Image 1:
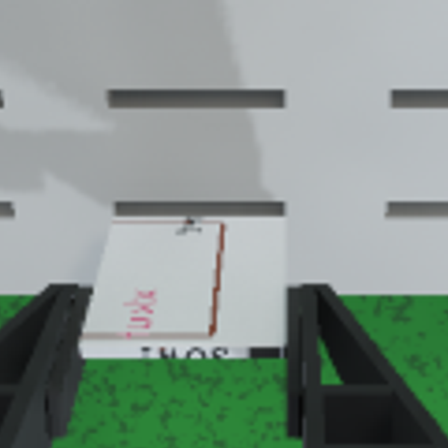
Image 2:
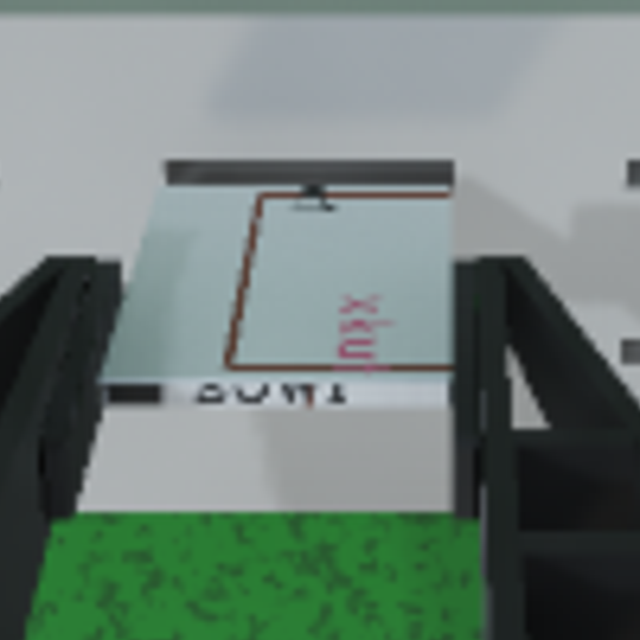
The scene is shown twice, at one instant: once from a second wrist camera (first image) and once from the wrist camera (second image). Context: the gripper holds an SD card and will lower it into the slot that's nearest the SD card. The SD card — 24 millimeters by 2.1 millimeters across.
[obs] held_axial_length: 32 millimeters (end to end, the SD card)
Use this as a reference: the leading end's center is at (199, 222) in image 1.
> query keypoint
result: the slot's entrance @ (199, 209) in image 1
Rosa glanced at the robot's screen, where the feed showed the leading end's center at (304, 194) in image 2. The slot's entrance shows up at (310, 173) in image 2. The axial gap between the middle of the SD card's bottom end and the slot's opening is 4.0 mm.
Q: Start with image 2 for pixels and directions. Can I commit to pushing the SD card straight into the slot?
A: Yes. It's lined up and straight, so slide it straight in.
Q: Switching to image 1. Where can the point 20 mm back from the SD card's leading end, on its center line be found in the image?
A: (189, 297)
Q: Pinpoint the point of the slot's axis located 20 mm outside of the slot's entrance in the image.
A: (190, 281)
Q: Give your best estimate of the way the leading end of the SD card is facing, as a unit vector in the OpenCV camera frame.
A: [0.00, -0.41, 0.91]
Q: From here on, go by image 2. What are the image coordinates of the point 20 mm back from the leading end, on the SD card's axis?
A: (287, 311)
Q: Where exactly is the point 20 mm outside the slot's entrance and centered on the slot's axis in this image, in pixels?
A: (293, 284)
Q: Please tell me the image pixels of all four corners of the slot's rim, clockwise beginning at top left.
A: (163, 159), (455, 159), (455, 188), (165, 188)
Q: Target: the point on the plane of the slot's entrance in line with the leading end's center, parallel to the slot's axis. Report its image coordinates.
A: (307, 174)
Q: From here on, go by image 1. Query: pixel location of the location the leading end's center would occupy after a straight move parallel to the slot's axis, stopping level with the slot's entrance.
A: (201, 208)
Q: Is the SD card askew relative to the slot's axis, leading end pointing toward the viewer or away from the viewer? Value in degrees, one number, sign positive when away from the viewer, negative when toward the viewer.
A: 0
